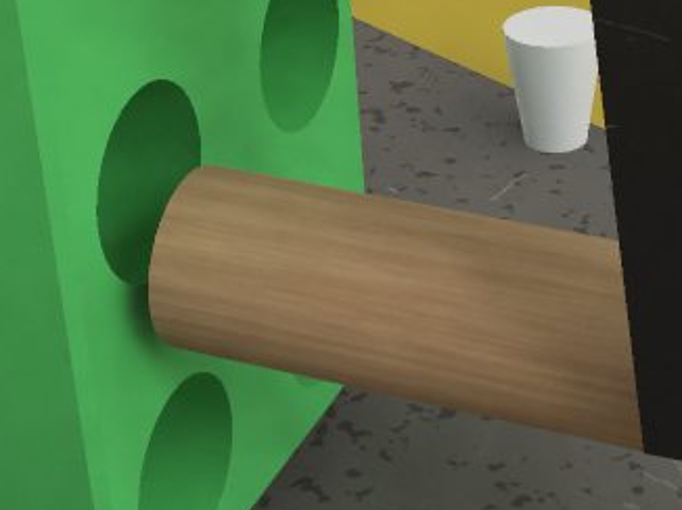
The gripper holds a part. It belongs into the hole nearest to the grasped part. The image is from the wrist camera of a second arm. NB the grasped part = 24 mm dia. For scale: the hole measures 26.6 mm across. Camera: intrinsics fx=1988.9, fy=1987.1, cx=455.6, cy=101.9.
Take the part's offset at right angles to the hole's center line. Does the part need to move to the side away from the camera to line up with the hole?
No
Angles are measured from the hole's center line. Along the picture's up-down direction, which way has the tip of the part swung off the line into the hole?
Upward
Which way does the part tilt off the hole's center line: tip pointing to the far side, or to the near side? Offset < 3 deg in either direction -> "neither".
neither
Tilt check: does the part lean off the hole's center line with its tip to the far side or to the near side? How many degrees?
1 deg to the near side
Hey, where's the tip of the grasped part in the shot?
[194, 255]
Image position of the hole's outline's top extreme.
[169, 80]
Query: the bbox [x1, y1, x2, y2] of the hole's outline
[96, 79, 201, 284]
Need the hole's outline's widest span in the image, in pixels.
207
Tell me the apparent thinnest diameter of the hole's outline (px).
100
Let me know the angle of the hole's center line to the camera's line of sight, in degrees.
62
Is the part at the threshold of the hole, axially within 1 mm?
No
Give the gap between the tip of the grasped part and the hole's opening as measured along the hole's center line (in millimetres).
5
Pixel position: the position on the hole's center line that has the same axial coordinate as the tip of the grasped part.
[186, 187]
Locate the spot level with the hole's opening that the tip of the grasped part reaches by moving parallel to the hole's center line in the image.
[159, 250]
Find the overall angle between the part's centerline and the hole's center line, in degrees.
2
